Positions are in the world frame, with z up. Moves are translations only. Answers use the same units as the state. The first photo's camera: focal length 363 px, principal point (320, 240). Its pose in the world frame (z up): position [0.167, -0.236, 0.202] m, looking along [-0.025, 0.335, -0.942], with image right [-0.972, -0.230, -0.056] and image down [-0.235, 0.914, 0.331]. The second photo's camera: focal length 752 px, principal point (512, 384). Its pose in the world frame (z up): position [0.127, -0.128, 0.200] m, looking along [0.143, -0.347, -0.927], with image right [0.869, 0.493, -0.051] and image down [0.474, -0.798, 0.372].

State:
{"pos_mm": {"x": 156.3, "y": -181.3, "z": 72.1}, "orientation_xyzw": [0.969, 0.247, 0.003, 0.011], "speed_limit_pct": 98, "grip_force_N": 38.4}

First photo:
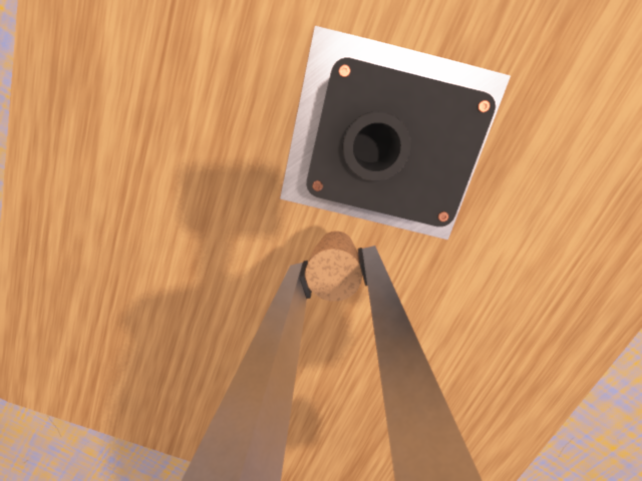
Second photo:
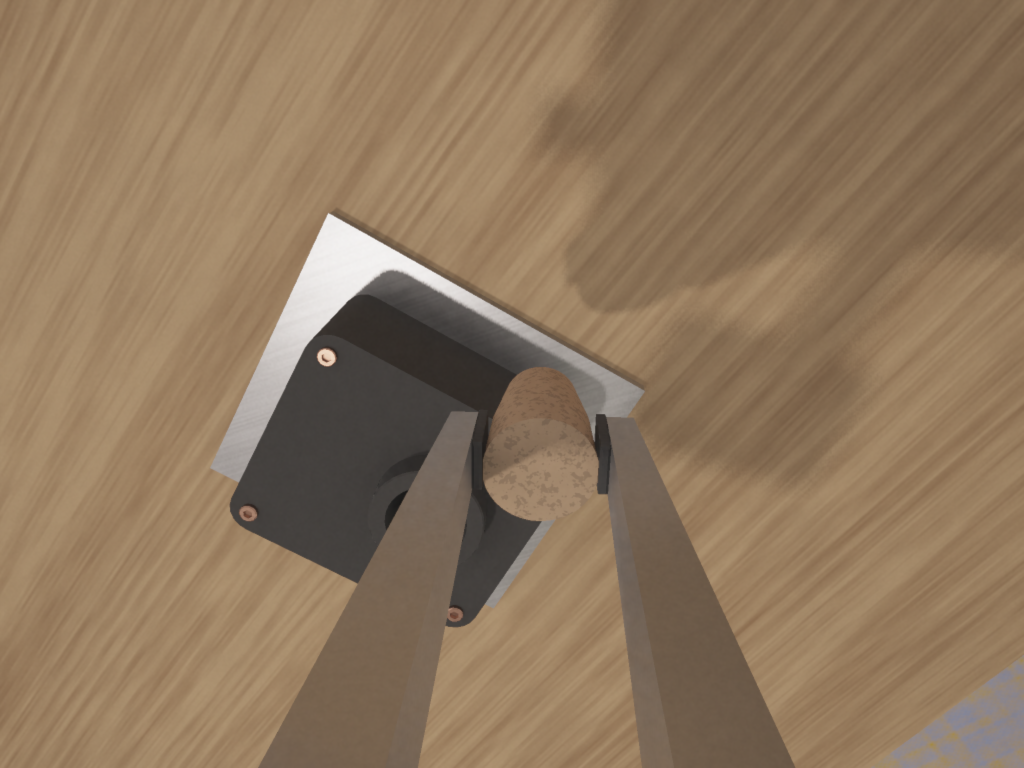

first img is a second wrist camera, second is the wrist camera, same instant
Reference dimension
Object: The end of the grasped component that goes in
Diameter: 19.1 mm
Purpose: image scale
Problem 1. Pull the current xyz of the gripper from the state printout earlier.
{"x": 156.3, "y": -181.3, "z": 72.1}
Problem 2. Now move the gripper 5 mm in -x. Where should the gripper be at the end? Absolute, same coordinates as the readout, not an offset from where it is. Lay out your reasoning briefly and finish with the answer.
Now at {"x": 156.3, "y": -181.3, "z": 72.1}
Move by {"x": -5.0, "y": 0.0, "z": 0.0}
x: 156.3 - 5.0 = 151.3
y: -181.3 + 0.0 = -181.3
z: 72.1 + 0.0 = 72.1
So: {"x": 151.3, "y": -181.3, "z": 72.1}
